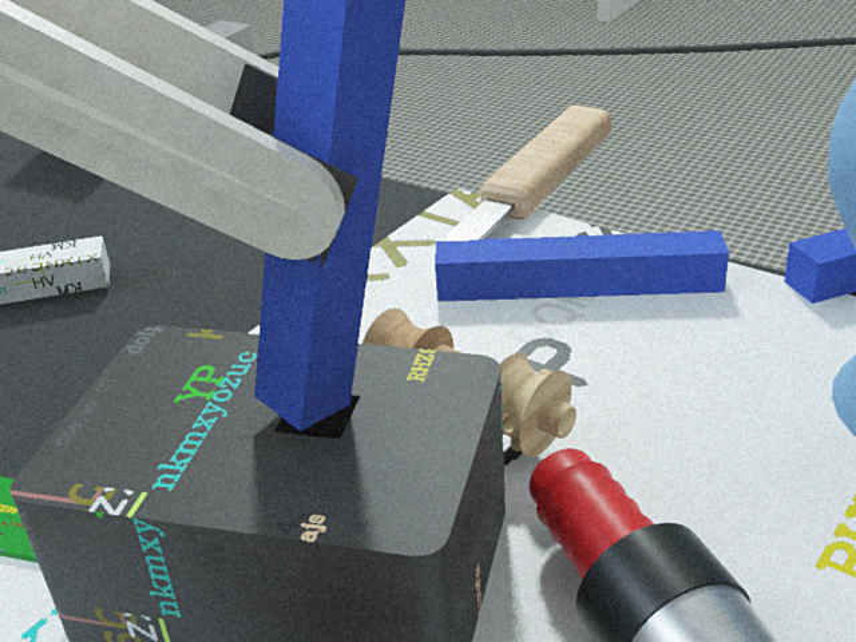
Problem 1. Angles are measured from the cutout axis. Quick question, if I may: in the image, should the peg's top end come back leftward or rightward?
It should come back 12° leftward.
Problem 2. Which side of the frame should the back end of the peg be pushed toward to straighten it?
Left
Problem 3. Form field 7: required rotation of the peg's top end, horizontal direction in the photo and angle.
Left, 12°
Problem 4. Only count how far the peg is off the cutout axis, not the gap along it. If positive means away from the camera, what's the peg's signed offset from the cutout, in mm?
+1 mm
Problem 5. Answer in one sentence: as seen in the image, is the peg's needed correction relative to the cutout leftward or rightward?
Its needed correction is rightward.
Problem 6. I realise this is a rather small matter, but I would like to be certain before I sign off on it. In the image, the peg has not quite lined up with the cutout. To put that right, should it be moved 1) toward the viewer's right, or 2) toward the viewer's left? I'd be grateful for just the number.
1
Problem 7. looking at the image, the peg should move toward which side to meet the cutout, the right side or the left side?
the right side
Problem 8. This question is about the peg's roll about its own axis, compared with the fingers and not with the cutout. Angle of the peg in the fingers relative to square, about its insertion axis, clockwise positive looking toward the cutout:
+28°
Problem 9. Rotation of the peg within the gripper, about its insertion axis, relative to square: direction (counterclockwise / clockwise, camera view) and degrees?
clockwise, 28°
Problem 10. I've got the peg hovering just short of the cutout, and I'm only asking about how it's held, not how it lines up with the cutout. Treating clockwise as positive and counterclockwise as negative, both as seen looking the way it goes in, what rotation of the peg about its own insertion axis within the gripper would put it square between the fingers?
-28°
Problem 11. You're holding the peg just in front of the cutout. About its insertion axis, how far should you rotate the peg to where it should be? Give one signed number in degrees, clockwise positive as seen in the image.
-28°
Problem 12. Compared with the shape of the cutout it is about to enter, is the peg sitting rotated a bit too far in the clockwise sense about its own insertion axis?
Yes
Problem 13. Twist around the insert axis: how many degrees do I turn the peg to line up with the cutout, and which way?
28°, counterclockwise
